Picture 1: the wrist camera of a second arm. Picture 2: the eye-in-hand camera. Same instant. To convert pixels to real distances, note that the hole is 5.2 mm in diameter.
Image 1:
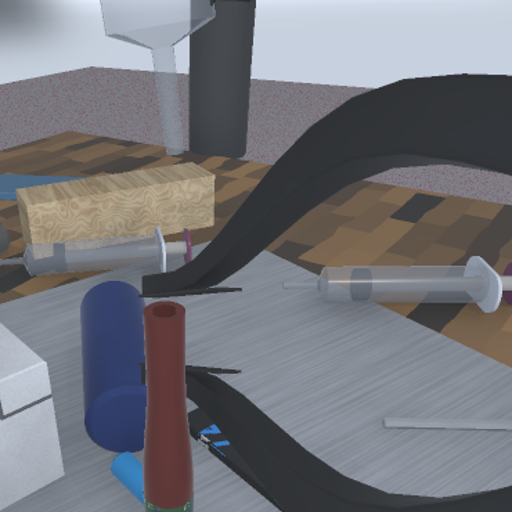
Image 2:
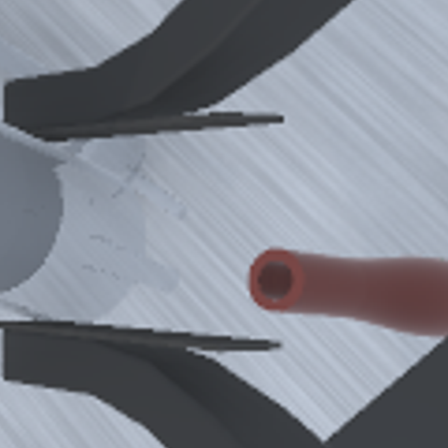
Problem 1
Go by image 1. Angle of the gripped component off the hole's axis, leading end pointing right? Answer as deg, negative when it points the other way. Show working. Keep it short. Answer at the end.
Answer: Leading end at (175, 153)
20 mm back along its center line: (159, 23)
If it were straight, that would be at (173, 21)
The difference has a component of 14.4 px left
At about 6.43 px/mm, that's 14.4 / 6.43 = 2.2 mm
Its rear end leans asin(2.2 / 20) = 6° that way, so its leading end points right
So: 6

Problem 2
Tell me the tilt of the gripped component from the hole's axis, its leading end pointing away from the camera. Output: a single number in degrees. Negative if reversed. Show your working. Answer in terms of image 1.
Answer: If it were straight, the gripped component would be seen about 75° from end-on
It's seen about 80° from end-on
Its rear end leans 80 - 75 = 5° away from the camera, so its leading end points toward the camera
So: -5

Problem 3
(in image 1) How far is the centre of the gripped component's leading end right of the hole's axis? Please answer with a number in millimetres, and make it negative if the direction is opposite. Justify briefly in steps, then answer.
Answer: Leading end at (175, 153), hole at (164, 311)
Gap along the axis ≈ 29.8 mm
Pushed straight in, it lands at (176, 304)
Its miss has a component of 12.5 px right
Scale that way ≈ 5.03 px/mm
Offset = 12.5 / 5.03 = 2.5 mm
So: 2.5

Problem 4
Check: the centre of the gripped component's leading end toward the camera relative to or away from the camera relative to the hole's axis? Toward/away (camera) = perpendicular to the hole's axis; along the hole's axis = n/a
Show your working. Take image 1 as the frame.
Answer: Image 1: leading end at (175, 153), hole at (164, 311)
Image 2: leading end at (168, 280), hole at (275, 280)
Let g be the gap along the axis, d the offset away from image 1's camera, and s the offset to the right in image 1
s ≈ 2.5 mm
In image 1 it looks 27.2 mm out along the axis: 0.87 g + 0.5 d - 0.01 s = 27.2
In image 2 it looks 12.1 mm out along the axis: 0.5 g - 0.81 d - 0.31 s = 12.1
Solving: g = 29.8 mm, d = 2.5 mm
So: away
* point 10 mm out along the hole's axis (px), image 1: (163, 264)
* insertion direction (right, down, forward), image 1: [0.04, 0.84, 0.54]
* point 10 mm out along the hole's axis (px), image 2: (235, 275)
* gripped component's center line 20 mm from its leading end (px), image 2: (73, 245)
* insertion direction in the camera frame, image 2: [0.64, 0.07, 0.77]
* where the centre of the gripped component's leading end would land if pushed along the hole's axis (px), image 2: (296, 293)
